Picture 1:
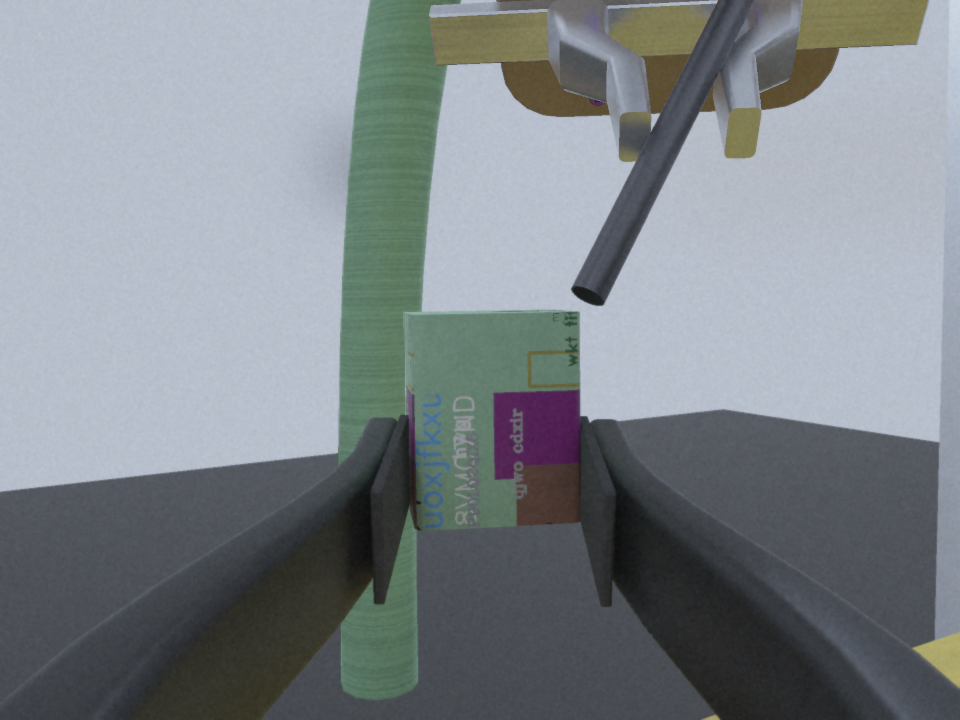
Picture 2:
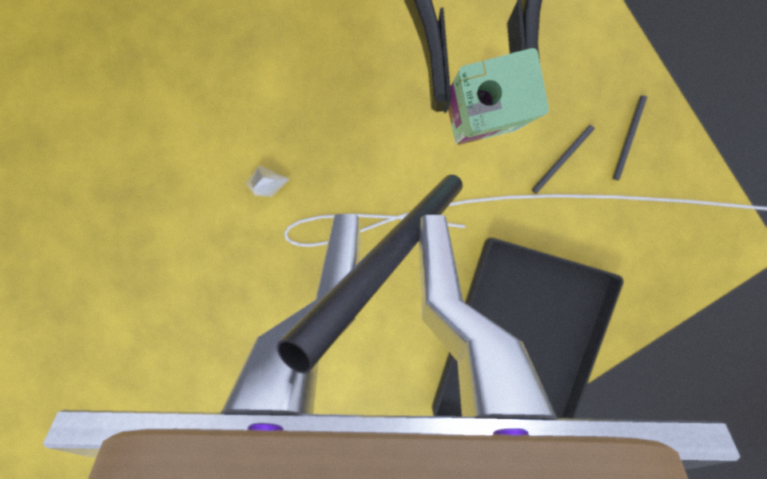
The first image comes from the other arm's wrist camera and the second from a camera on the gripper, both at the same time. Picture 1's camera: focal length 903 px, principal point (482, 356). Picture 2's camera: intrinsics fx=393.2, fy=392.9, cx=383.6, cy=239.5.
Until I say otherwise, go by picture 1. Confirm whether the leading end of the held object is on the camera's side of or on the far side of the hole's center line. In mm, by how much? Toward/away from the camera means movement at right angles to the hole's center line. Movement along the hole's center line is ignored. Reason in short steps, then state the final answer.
Picture 1: tip at (587, 296), hole at (516, 311)
Picture 2: tip at (452, 184), hole at (489, 93)
Let g be the gap along the axis, d the offset away from picture 1's camera, and s the offset to the right in picture 1
s ≈ 12.6 mm
In picture 1 it looks 2.7 mm out along the axis: 1.0 g + 0.02 d = 2.7
In picture 2 it looks 11.9 mm across the axis (right is positive): 0.7 d - 0.71 s = 11.9
Solving: g = 2.1 mm, d = 29.8 mm
So: Far side, 29.8 mm

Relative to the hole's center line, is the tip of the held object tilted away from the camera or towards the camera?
Towards

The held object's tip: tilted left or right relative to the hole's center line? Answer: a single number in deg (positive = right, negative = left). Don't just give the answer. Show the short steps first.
Tip at (587, 296)
50 mm back along its center line: (688, 95)
If it were straight, that would be at (585, 32)
The difference has a component of 111.0 px right
At about 5.08 px/mm, that's 111.0 / 5.08 = 21.9 mm
Its back end leans asin(21.9 / 50) = 26° that way, so its tip points left
So: -26
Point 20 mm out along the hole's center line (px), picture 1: (515, 186)
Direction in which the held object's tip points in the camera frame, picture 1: [-0.45, 0.85, -0.26]
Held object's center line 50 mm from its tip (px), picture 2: (386, 256)
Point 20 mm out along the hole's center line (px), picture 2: (507, 73)
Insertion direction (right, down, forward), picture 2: [0.02, -0.11, 0.99]
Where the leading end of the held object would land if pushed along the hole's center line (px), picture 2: (451, 184)
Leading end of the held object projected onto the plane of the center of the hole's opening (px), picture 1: (587, 307)

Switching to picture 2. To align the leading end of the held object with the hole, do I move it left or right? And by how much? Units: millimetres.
Right, 12.0 mm

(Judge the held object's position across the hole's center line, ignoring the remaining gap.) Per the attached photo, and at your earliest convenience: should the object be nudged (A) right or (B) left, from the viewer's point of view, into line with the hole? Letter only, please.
A

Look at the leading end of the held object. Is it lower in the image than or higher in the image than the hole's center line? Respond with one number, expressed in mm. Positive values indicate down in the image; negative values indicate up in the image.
+30.0

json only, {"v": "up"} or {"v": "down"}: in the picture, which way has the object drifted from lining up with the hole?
{"v": "down"}
